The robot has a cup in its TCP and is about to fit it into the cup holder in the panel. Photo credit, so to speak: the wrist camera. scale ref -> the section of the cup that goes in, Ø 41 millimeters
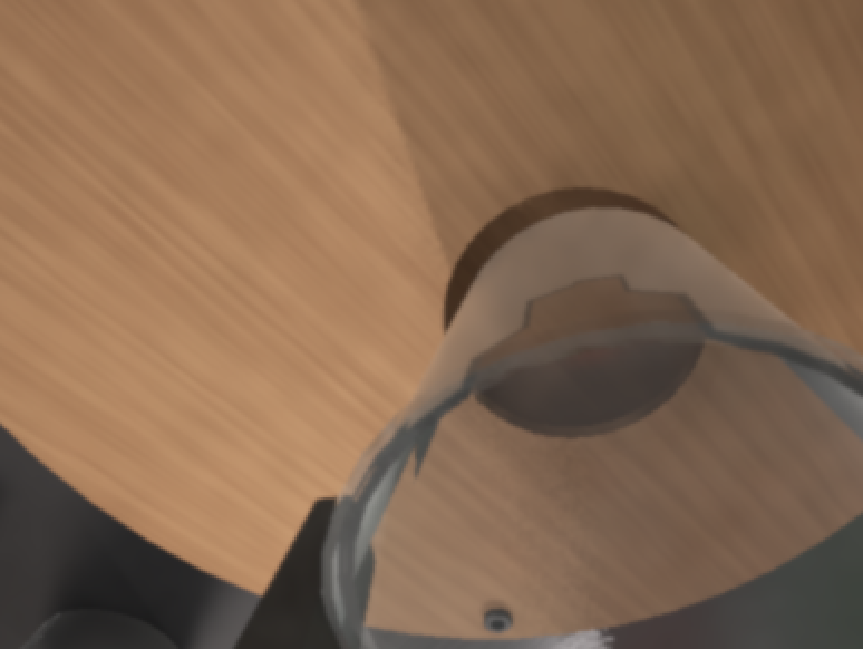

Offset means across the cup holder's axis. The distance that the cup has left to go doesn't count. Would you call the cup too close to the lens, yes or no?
Yes
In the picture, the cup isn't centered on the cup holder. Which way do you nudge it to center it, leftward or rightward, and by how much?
Leftward, 2 mm
